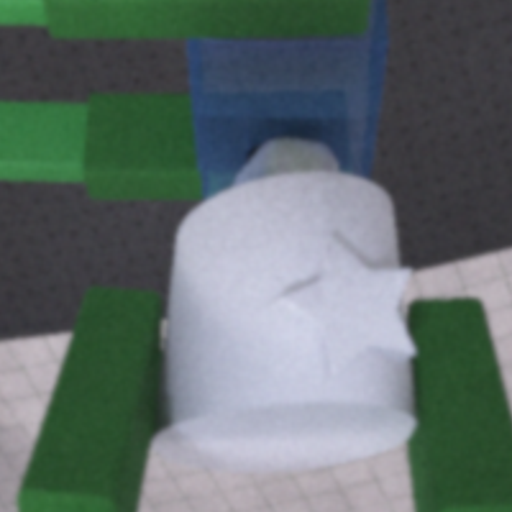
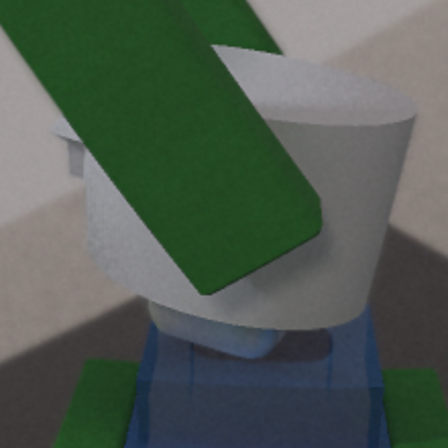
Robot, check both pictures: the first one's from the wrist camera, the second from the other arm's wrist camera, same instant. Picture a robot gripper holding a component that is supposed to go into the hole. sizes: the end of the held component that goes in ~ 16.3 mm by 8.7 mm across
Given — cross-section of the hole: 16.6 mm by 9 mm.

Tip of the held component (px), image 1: (281,166)
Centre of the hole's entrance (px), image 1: (285,177)
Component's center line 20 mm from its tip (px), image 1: (280,335)
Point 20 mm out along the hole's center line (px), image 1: (284,335)
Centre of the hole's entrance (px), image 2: (261,341)
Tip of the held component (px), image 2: (216,331)
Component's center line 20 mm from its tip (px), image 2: (233,179)
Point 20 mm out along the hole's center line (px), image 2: (266,190)
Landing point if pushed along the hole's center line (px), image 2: (215,341)
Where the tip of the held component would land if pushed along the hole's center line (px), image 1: (282,155)

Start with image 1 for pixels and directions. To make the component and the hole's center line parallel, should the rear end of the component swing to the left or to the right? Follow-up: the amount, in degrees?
0.0 deg

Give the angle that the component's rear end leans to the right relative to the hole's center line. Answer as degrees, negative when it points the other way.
0.0

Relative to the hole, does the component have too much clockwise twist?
Yes.

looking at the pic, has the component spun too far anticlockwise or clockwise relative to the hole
clockwise

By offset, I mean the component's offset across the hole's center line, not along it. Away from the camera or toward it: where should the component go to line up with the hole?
Away from it

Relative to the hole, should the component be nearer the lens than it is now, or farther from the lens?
Farther

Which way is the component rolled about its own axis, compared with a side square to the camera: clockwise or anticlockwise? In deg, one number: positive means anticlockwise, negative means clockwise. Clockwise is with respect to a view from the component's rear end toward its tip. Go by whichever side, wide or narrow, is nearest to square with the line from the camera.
-20.0

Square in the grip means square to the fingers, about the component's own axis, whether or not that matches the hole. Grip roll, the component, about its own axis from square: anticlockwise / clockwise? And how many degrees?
19.7 deg clockwise

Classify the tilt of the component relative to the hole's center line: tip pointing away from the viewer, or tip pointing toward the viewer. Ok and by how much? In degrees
5.0 deg toward

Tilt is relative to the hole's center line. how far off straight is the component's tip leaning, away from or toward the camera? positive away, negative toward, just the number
-5.0°
